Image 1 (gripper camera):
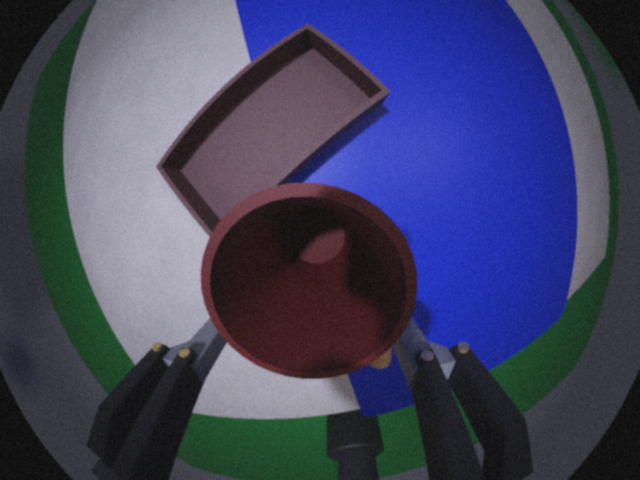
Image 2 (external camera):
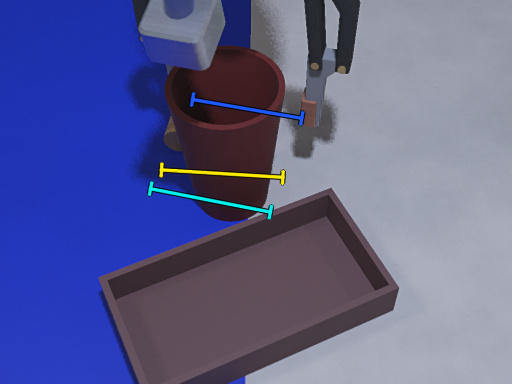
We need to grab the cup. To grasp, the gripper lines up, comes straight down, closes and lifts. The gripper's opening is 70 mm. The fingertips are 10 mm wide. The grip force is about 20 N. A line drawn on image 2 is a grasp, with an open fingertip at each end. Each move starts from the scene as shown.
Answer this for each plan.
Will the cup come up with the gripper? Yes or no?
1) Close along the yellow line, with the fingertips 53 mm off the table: No
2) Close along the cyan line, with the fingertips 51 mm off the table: No
